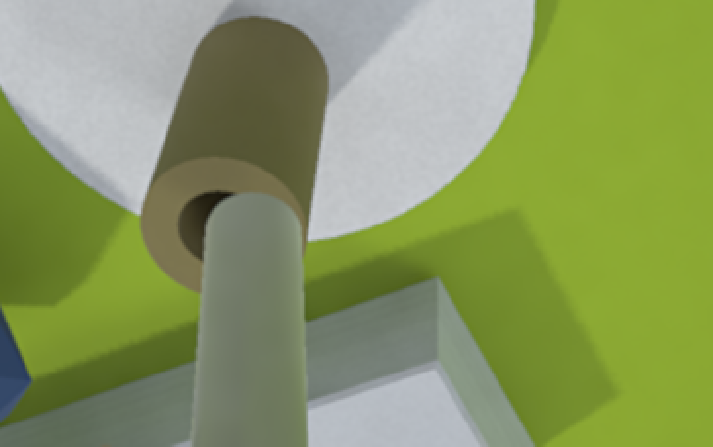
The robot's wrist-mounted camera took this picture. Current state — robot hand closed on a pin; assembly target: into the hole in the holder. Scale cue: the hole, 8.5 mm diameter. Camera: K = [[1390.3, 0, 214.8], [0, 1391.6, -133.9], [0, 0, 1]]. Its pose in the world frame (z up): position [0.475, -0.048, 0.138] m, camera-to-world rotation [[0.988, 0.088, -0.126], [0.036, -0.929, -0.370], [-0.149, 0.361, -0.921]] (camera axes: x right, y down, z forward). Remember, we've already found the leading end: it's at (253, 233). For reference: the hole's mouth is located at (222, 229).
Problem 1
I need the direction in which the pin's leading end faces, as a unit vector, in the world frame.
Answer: [-0.11, -0.01, -0.99]
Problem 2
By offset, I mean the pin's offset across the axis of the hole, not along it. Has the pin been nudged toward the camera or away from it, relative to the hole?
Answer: Toward it
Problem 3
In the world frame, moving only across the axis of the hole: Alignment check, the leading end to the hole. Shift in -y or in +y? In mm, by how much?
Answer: -y, 5.0 mm
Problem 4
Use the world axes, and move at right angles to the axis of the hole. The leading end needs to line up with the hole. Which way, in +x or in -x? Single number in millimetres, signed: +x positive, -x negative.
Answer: -3.4
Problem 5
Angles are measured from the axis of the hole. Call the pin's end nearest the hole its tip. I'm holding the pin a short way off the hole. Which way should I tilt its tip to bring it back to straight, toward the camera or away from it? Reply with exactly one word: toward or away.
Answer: toward
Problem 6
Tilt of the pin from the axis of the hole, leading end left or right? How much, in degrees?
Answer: Left, 6.3 deg
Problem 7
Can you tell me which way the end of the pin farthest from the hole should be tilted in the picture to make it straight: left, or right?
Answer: Left
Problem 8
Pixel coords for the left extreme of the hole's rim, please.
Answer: (178, 218)
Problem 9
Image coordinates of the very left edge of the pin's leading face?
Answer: (206, 224)
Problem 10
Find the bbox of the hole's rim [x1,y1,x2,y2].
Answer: [177, 190, 268, 267]
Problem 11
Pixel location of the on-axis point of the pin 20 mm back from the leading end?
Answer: (250, 399)
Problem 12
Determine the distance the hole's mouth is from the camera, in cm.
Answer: 13.3 cm
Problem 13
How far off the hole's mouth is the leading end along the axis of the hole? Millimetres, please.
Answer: 6.7 mm
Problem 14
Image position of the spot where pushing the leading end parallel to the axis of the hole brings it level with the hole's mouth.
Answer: (262, 188)
